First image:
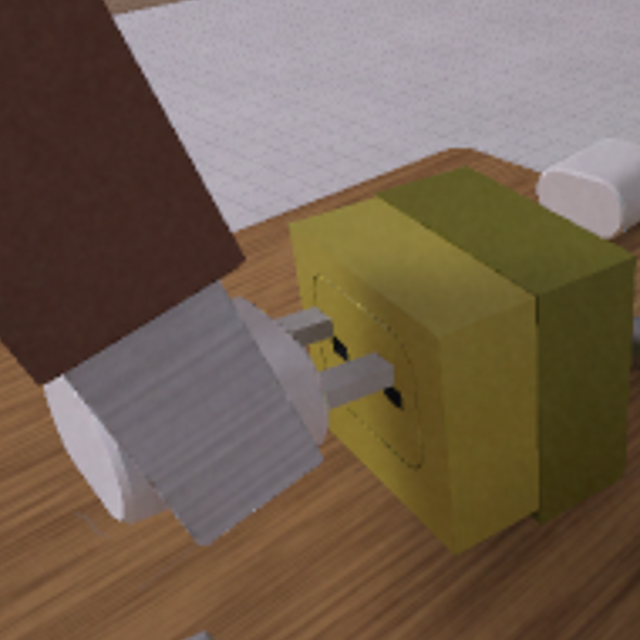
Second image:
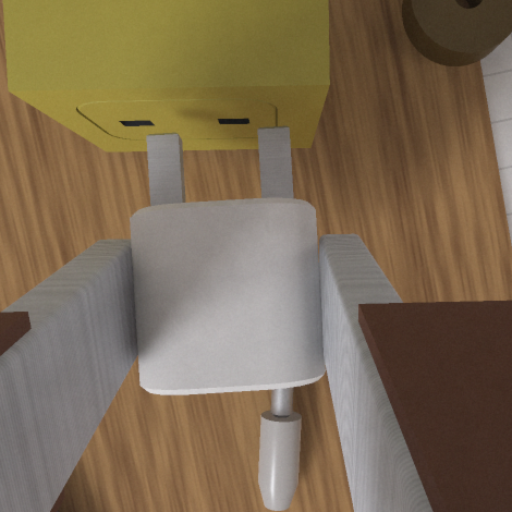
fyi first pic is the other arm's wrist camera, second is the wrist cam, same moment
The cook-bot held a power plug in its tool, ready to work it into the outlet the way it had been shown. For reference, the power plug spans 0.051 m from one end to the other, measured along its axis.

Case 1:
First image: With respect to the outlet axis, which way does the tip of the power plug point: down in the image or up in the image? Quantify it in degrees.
Down, 2 degrees
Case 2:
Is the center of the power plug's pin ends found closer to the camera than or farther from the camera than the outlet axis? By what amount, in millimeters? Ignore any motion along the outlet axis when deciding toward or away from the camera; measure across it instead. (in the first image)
Closer, 15 mm
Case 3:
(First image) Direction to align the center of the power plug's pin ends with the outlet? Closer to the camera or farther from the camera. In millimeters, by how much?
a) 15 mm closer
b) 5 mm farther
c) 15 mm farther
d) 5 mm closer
c
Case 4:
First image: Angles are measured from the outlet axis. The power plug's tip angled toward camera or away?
away
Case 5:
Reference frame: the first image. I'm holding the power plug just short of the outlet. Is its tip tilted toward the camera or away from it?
Away from the camera.
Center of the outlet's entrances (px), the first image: (365, 371)
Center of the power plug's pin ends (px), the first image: (355, 343)
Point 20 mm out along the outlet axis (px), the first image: (276, 407)
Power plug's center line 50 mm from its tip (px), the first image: (83, 437)
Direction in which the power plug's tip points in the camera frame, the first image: [0.74, -0.30, 0.61]
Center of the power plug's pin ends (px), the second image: (218, 132)
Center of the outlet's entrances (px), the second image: (185, 122)
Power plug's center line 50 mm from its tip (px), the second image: (234, 379)
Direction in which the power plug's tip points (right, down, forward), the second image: [-0.06, -1.00, 0.00]
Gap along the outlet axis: 6 mm
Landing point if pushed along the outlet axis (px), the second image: (218, 103)
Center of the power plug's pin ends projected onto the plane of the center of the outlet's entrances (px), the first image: (381, 333)
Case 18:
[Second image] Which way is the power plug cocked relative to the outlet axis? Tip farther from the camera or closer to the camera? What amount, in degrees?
Farther, 4 degrees
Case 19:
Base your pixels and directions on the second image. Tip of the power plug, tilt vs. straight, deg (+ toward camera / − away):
-4°
